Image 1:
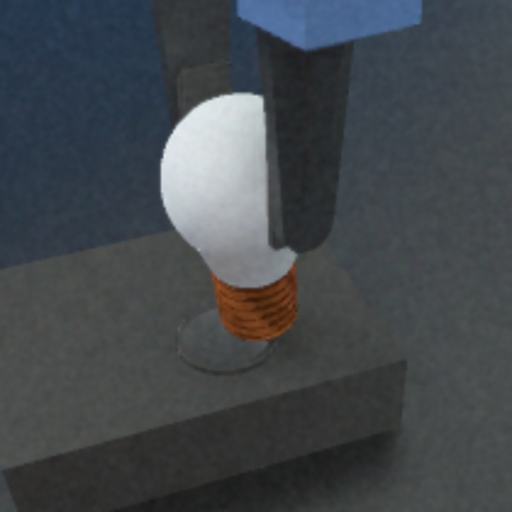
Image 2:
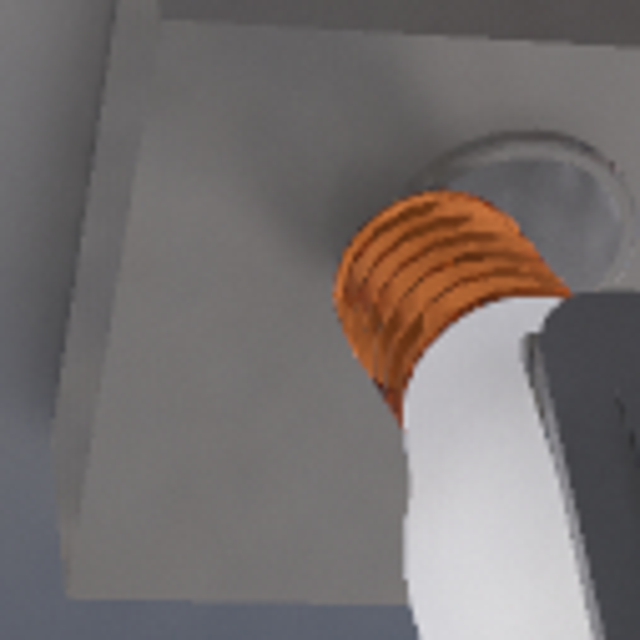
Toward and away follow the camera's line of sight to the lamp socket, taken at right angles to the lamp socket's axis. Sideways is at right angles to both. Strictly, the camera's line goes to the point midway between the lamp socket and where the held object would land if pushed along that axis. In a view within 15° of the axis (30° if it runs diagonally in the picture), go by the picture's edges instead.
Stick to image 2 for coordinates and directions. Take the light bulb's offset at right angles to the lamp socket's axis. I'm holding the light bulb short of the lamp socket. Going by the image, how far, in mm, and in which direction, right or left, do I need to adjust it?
8 mm, right

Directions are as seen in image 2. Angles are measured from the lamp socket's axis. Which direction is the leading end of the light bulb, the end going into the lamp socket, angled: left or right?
left

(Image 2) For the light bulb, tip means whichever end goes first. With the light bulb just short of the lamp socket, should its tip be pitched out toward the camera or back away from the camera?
Out toward the camera
